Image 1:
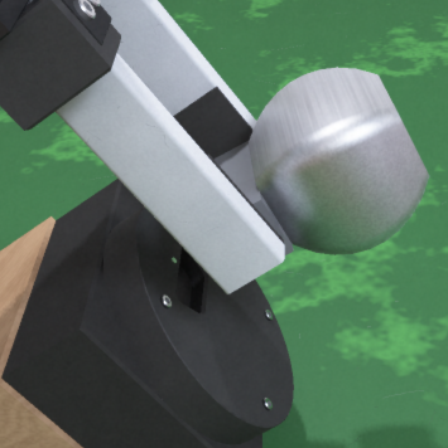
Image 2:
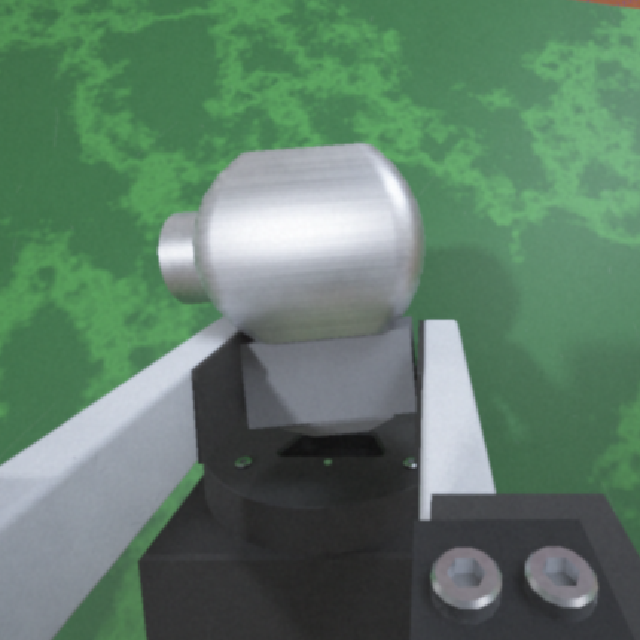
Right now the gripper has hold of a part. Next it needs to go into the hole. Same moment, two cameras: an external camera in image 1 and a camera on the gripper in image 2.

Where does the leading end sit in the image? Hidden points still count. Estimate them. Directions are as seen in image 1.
[194, 232]

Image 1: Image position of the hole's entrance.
[193, 280]

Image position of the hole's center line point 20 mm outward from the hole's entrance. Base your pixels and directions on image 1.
[240, 251]

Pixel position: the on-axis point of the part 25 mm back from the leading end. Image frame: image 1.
[264, 196]

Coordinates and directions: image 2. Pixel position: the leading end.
[343, 429]

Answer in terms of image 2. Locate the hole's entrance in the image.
[334, 442]

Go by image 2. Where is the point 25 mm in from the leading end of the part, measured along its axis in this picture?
[334, 337]

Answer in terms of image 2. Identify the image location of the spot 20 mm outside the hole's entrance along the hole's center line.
[334, 383]

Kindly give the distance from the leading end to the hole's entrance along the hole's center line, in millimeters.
15.1

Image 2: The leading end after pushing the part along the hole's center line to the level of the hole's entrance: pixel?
[344, 478]

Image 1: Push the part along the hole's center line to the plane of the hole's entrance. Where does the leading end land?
[157, 256]

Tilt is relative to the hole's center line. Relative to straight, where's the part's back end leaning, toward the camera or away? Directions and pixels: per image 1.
It's leaning away from the camera.

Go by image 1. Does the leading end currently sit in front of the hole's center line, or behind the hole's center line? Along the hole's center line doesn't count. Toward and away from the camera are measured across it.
In front

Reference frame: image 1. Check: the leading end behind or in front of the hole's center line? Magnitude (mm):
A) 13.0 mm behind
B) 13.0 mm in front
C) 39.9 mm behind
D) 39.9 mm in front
B

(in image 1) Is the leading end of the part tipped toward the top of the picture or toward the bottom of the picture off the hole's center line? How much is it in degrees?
4° up

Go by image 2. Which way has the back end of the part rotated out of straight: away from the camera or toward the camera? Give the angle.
Away from the camera, 9°
